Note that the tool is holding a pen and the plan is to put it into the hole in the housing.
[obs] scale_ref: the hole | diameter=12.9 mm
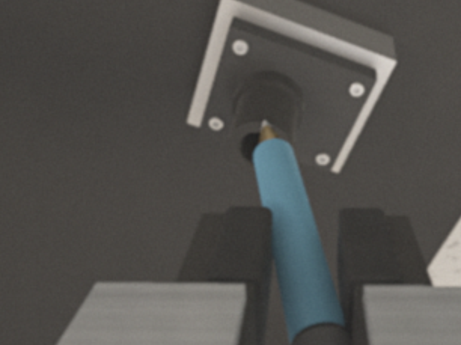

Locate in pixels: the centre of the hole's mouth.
(259, 149)
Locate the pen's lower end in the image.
(265, 122)
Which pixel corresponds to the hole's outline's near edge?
(263, 133)
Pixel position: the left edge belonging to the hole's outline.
(239, 145)
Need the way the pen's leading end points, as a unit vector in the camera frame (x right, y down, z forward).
[-0.19, -0.58, 0.79]
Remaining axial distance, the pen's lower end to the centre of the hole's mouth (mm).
8.7 mm
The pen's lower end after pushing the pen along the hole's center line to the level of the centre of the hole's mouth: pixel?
(268, 106)
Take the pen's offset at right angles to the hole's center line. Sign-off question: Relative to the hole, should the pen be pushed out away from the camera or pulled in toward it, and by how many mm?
Out away from the camera, 16.4 mm
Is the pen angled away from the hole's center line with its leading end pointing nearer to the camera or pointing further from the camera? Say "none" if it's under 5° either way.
further
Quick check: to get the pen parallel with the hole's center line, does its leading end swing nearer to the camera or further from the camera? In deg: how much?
nearer, 6°
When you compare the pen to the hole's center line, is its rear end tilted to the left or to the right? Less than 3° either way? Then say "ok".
right
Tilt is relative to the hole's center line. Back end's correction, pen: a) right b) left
b
